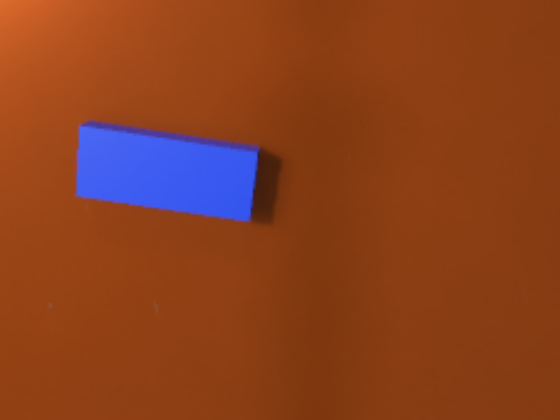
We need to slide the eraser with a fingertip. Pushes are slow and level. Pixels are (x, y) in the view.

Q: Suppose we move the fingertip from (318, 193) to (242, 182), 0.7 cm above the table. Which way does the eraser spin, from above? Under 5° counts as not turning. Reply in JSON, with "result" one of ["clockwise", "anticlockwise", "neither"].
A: {"result": "neither"}
